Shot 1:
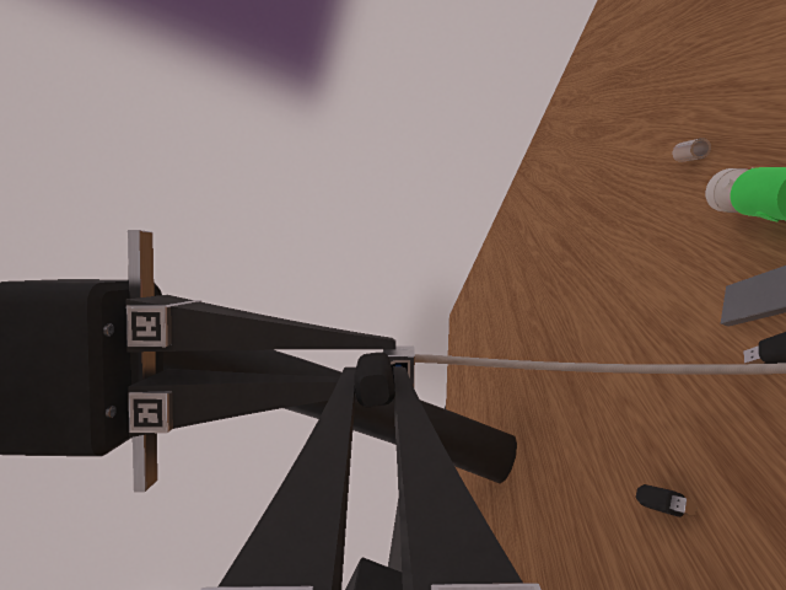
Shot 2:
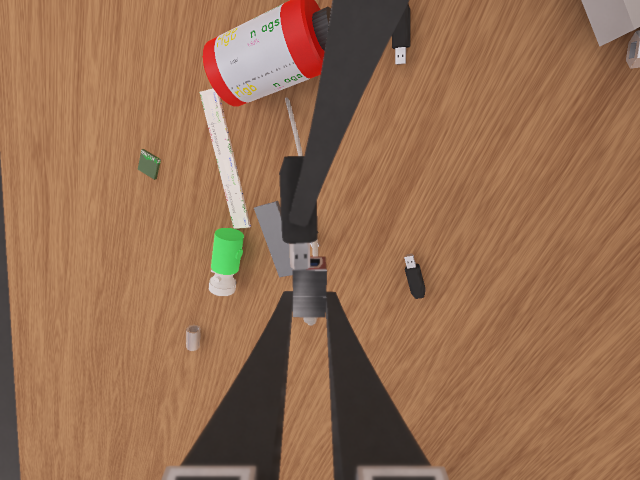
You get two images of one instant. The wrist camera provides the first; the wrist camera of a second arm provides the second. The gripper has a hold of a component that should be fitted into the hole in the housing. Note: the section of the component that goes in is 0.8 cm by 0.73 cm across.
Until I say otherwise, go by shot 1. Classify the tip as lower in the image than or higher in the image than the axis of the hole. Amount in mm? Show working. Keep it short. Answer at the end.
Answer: Tip at [374, 364], hole at [398, 372]
Gap along the axis ≈ 2.9 mm
Pushed straight in, it lands at [375, 363]
Its miss has a component of 9.7 px up in the image
Scale that way ≈ 2.36 px/mm
Offset = 9.7 / 2.36 = 4.1 mm
Answer: 4.1 mm higher
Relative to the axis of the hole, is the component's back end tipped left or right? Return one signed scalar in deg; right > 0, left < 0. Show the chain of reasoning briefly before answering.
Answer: Tip at [374, 364]
30 mm back along its center line: [374, 380]
If it were straight, that would be at [368, 383]
The difference has a component of 5.9 px right
At about 2.88 px/mm, that's 5.9 / 2.88 = 2.0 mm
Its back end leans asin(2.0 / 30) = 4° that way, so its tip points left
Answer: +4
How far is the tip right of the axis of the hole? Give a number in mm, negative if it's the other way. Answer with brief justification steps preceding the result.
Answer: Tip at [374, 364], hole at [398, 372]
Gap along the axis ≈ 2.9 mm
Pushed straight in, it lands at [375, 363]
Its miss has a component of 22.8 px left
Scale that way ≈ 2.39 px/mm
Offset = 22.8 / 2.39 = 9.5 mm
Answer: -9.5
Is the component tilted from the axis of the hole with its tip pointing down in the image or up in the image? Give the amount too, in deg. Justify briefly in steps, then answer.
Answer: Tip at [374, 364]
30 mm back along its center line: [374, 380]
If it were straight, that would be at [368, 383]
The difference has a component of 2.7 px up in the image
At about 2.85 px/mm, that's 2.7 / 2.85 = 0.9 mm
Its back end leans asin(0.9 / 30) = 2° that way, so its tip points down in the image
Answer: 2° down
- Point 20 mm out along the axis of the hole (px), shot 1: [397, 385]
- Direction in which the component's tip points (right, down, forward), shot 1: [-0.04, -0.03, 1.00]
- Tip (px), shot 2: [300, 266]
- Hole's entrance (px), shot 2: [310, 262]
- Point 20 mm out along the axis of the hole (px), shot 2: [310, 219]
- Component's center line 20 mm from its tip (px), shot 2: [299, 219]
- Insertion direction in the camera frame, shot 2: [-0.03, 0.92, 0.38]
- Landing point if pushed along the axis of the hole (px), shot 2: [300, 272]
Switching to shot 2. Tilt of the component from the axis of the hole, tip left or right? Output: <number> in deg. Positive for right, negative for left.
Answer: +2
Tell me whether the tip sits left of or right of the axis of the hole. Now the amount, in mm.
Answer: 4.1 mm left
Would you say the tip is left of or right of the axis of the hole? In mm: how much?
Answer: 4.1 mm left
